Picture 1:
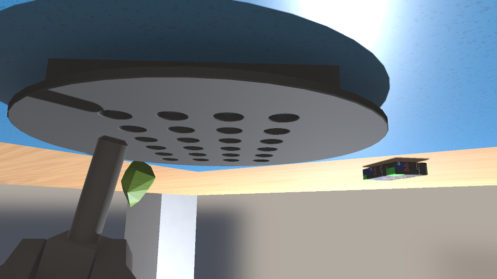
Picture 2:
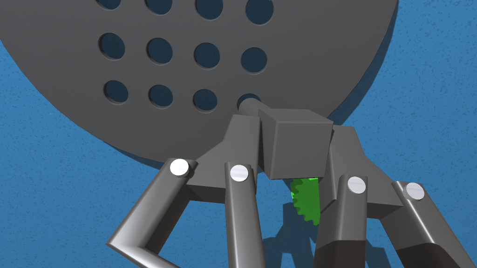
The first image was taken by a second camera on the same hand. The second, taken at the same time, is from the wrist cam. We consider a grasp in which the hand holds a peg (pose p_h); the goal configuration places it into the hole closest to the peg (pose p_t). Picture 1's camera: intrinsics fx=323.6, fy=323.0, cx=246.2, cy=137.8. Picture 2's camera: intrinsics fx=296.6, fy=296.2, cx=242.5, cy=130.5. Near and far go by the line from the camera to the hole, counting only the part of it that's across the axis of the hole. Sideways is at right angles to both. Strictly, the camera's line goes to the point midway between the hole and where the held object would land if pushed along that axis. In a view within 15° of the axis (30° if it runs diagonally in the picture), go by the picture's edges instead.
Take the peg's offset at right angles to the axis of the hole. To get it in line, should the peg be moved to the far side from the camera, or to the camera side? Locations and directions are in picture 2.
To the far side from the camera, 1.5 mm.

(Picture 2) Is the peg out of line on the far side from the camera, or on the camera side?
On the camera side, 1.5 mm.

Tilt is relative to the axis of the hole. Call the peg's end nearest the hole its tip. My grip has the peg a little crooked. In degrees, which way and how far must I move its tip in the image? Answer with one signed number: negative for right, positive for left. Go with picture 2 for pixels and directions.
-16°

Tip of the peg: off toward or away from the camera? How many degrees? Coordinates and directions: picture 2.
Away, 8°
